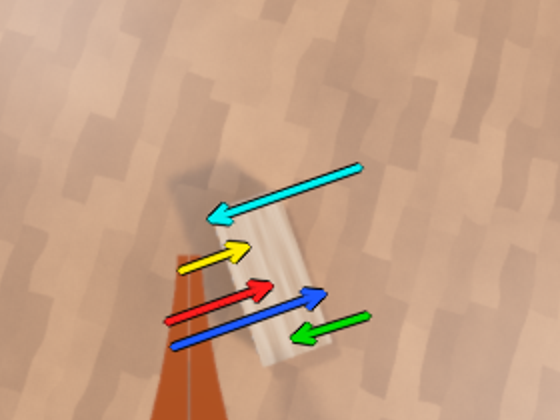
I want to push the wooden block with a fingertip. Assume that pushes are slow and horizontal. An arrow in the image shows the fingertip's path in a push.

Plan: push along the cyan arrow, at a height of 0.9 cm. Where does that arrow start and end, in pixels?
From (358, 167) to (211, 219)

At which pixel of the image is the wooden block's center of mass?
(267, 272)

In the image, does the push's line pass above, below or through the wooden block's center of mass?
Above it

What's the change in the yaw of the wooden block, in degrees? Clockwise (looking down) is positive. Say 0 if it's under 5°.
-52
